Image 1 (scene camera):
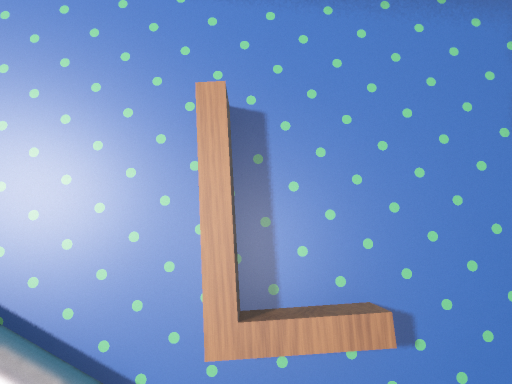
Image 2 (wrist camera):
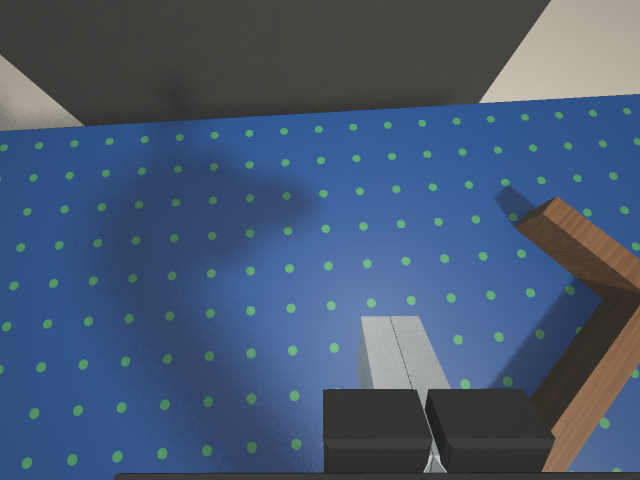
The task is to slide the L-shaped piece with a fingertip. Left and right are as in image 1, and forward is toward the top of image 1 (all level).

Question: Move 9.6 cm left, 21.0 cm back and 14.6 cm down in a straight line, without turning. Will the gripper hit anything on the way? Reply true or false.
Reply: true
